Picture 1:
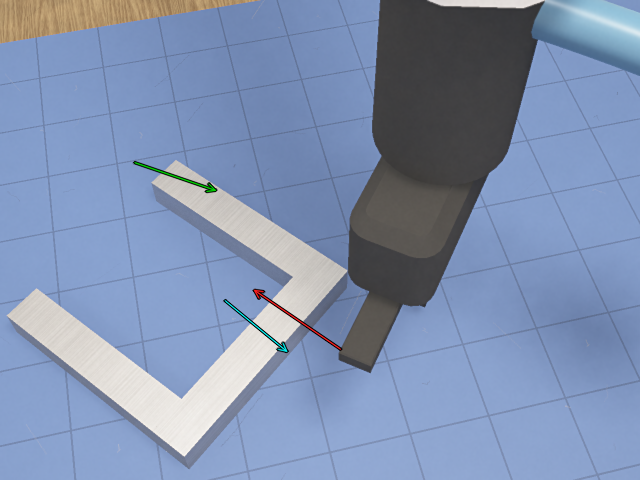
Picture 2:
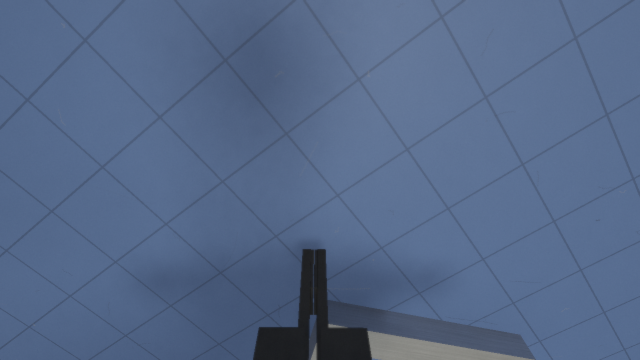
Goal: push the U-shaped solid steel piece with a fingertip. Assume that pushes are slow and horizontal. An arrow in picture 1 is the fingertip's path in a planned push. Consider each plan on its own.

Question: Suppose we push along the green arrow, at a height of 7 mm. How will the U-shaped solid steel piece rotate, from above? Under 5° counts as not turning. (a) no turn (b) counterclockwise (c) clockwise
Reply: c

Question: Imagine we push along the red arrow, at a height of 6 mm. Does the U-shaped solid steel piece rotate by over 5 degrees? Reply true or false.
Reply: true
